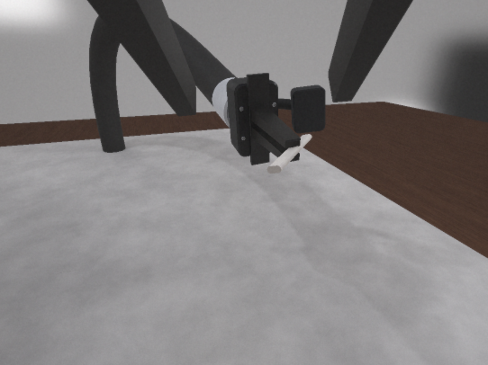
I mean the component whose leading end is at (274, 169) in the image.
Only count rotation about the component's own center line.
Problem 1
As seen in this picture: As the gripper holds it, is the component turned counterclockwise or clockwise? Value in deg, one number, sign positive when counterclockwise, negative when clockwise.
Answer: 16
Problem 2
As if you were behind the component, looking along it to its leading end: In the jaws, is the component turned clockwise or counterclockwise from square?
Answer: Clockwise
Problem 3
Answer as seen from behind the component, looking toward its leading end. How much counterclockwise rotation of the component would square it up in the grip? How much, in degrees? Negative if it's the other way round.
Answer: 16
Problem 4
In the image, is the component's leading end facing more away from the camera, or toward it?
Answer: Toward
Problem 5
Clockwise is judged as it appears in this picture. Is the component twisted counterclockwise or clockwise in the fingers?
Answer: Counterclockwise
